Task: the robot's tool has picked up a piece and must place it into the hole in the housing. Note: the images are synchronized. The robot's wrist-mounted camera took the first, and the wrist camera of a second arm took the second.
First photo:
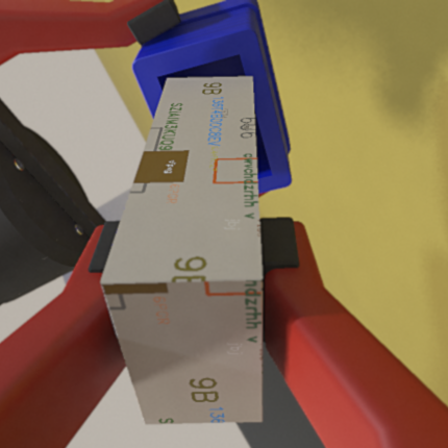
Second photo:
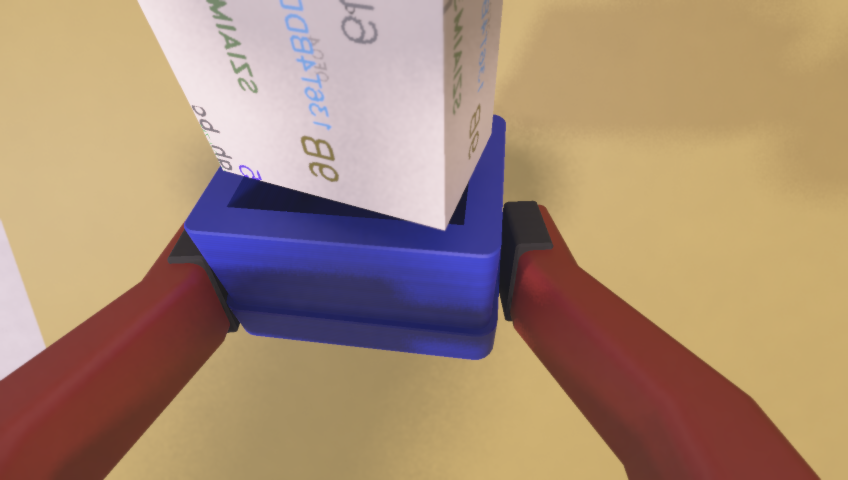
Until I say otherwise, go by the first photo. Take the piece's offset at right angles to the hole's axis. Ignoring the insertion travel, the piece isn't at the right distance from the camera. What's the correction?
Bring it closer to the camera.
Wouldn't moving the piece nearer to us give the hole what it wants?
Yes
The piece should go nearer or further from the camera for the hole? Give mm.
Nearer, 2.1 mm.
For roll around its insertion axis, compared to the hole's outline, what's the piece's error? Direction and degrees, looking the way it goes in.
Clockwise 14°
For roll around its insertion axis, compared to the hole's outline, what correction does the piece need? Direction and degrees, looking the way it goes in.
Counterclockwise 14°
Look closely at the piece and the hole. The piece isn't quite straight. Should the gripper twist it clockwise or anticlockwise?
anticlockwise
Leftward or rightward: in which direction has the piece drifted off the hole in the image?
Leftward
